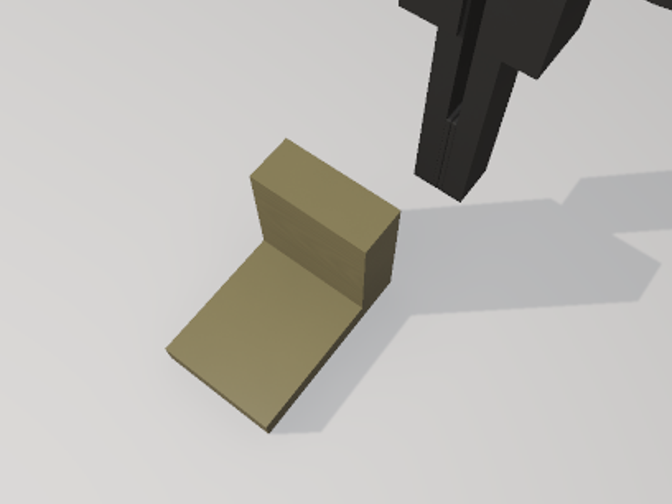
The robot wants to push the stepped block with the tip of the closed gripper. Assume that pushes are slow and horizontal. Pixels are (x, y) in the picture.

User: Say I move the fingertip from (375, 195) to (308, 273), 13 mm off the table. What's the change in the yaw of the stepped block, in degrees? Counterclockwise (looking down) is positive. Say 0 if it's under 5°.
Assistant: 0
